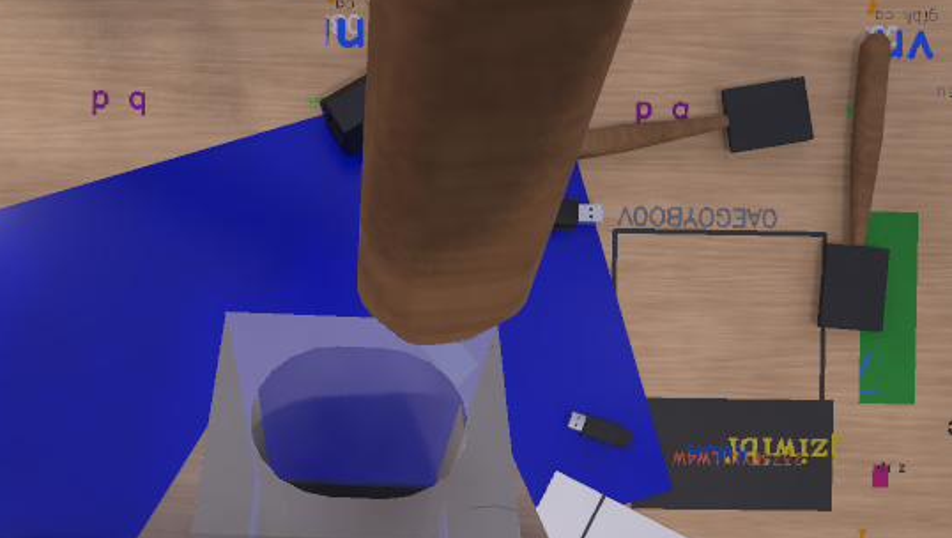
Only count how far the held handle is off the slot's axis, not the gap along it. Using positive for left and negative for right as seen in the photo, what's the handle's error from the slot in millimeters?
-5.1 mm
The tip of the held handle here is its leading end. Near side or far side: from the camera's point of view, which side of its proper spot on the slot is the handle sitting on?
Far side
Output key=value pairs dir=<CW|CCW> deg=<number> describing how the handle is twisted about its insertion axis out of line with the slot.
dir=CCW deg=10
